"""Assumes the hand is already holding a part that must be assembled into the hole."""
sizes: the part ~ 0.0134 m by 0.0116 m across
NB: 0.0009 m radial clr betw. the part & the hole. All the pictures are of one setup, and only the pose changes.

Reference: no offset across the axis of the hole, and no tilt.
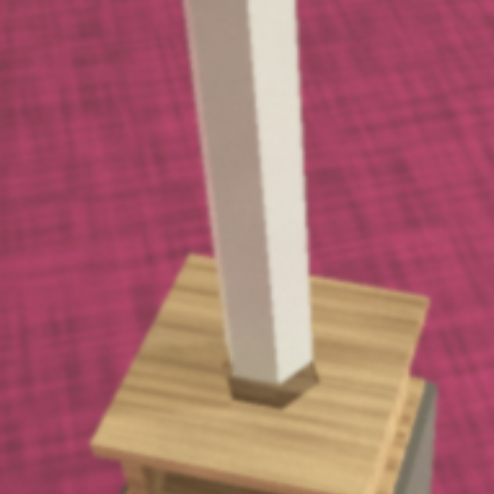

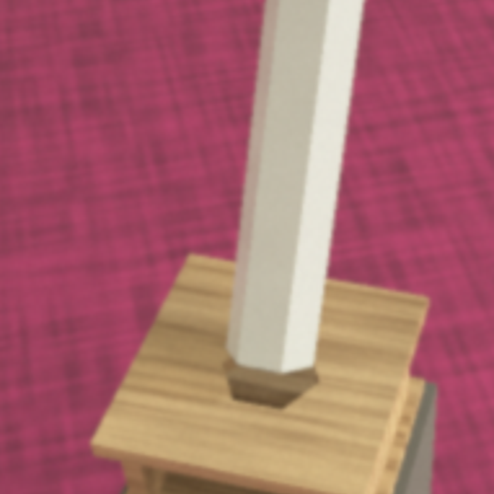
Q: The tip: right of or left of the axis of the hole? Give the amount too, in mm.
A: 0 mm
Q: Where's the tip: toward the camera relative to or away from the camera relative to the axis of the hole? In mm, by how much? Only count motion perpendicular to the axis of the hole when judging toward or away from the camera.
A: 0 mm
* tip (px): (269, 359)
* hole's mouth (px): (270, 372)

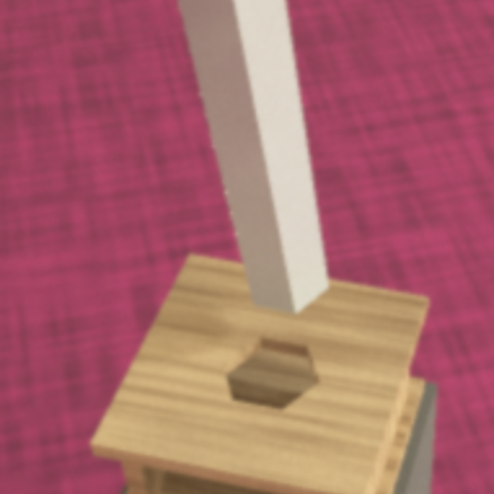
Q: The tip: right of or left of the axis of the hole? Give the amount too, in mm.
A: 3 mm right
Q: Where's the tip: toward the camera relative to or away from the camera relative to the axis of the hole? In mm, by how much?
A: 11 mm away
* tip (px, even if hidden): (286, 280)
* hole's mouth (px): (270, 372)
